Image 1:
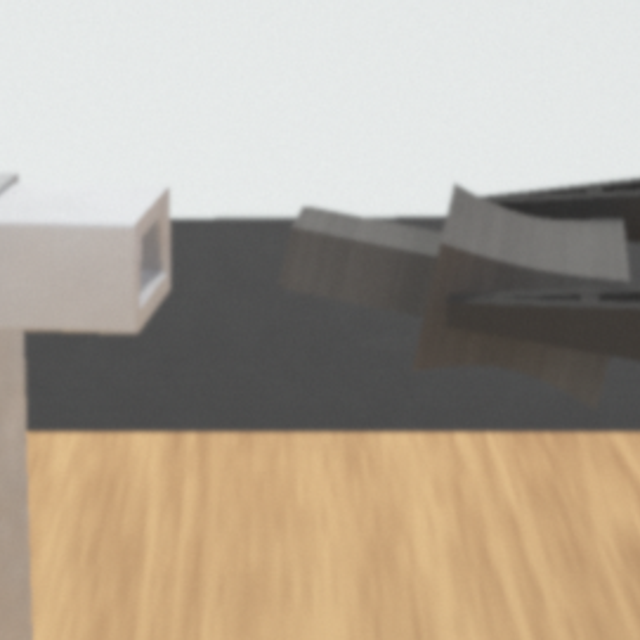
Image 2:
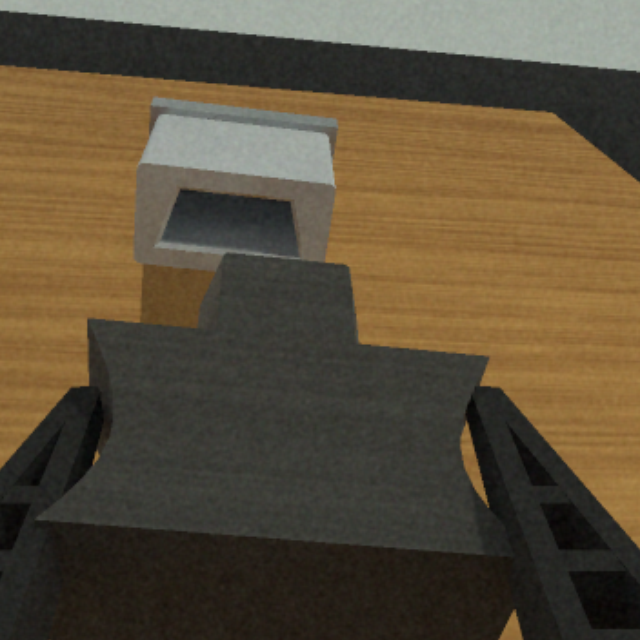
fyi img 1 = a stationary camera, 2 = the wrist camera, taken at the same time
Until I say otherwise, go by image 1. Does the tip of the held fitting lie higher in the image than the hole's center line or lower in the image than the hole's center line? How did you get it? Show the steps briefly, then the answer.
Tip at [291, 243], hole at [153, 257]
Gap along the axis ≈ 22.5 mm
Pushed straight in, it lands at [161, 240]
Its miss has a component of 17.7 px up in the image
Scale that way ≈ 5.91 px/mm
Offset = 17.7 / 5.91 = 3.0 mm
=> higher
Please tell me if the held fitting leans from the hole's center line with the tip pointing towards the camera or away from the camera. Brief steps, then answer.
If it were straight, the held fitting would be seen about 83° from end-on
It's seen about 86° from end-on
Its back end leans 86 - 83 = 3° away from the camera, so its tip points towards the camera
=> towards
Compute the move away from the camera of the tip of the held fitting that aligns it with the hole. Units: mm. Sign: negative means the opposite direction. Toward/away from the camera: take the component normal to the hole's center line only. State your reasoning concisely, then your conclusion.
Image 1: tip at [291, 243], hole at [153, 257]
Image 2: tip at [282, 283], hole at [232, 224]
Let g be the gap along the axis, d the offset away from image 1's camera, and s the offset downward in image 1
s ≈ -3.0 mm
In image 1 it looks 23.6 mm out along the axis: 0.98 g + 0.18 d = 23.6
In image 2 it looks 8.5 mm across the axis (right is positive): 0.98 d - 0.2 s = 8.5
Solving: g = 22.6 mm, d = 8.1 mm
=> -8.1
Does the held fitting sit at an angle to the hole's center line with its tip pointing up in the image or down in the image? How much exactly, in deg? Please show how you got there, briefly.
Tip at [291, 243]
30 mm back along its center line: [465, 278]
If it were straight, that would be at [469, 247]
The difference has a component of 31.6 px down in the image
At about 6.0 px/mm, that's 31.6 / 6.0 = 5.3 mm
Its back end leans asin(5.3 / 30) = 10° that way, so its tip points up in the image
=> up, 10°
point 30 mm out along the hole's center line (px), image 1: [329, 262]
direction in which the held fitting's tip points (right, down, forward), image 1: [-0.97, -0.22, 0.12]
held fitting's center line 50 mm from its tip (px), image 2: [279, 565]
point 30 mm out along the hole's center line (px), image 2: [222, 308]
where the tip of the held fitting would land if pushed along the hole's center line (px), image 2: [283, 224]
